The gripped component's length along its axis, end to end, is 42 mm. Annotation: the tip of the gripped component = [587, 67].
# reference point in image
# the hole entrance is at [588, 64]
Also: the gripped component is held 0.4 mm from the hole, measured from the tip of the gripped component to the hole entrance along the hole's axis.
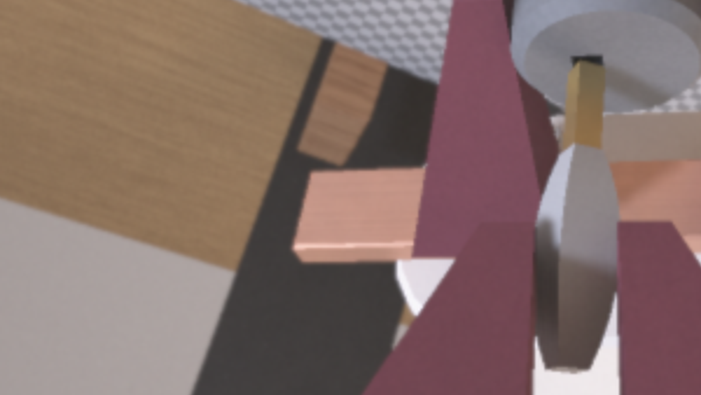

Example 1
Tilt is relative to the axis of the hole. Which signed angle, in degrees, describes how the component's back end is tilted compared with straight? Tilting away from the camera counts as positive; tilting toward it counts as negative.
+8°

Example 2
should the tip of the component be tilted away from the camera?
yes

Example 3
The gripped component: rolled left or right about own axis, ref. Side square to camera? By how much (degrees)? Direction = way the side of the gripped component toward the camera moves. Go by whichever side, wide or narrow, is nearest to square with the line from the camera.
Hard to tell from this view: probably between 1° left and 32° right. A closer look or another angle would help.

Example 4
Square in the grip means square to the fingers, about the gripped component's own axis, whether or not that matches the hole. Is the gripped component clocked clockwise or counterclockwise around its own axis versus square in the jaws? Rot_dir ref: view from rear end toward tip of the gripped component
clockwise

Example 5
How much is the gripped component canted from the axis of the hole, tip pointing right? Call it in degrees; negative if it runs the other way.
2

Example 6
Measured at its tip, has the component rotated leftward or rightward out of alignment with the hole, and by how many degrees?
Rightward, 2°

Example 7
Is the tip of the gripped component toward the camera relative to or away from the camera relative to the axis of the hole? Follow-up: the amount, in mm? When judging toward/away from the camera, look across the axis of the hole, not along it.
0 mm

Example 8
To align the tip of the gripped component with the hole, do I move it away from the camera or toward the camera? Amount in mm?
0 mm

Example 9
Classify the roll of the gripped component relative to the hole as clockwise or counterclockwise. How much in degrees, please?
Hard to tell from this view: probably between 54° clockwise and 21° clockwise. A closer look or another angle would help.
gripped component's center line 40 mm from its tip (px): [568, 356]
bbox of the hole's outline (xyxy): [570, 54, 605, 74]
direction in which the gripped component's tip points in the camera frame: [0.06, -0.96, 0.26]
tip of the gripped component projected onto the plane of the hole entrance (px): [587, 65]
